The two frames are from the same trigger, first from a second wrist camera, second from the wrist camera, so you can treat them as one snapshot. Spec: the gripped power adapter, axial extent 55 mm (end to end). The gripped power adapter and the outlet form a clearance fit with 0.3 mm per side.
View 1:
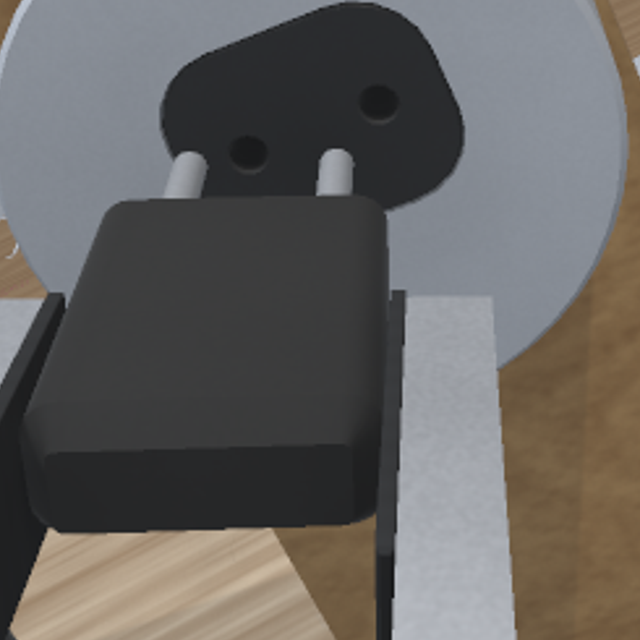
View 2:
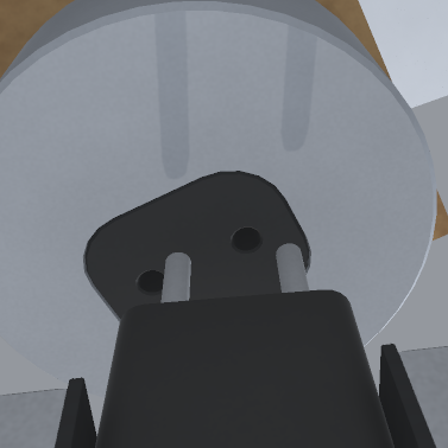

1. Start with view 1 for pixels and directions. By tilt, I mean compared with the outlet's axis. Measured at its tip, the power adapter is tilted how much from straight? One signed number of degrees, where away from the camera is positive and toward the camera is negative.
-2°
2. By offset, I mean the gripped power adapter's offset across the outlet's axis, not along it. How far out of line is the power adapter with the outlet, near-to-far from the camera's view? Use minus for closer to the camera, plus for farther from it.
+4.5 mm
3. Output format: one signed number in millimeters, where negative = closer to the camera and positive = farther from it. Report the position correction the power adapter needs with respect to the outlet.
-4.5
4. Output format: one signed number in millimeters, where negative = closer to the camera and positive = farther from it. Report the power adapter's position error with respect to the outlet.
4.5
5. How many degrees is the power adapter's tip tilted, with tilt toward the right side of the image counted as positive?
-2°
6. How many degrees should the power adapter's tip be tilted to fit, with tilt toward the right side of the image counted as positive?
2°
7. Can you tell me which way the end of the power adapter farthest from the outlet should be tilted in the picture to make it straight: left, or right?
Left
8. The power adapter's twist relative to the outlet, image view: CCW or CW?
CW
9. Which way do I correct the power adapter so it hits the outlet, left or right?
right
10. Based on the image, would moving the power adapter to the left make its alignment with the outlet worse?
Yes
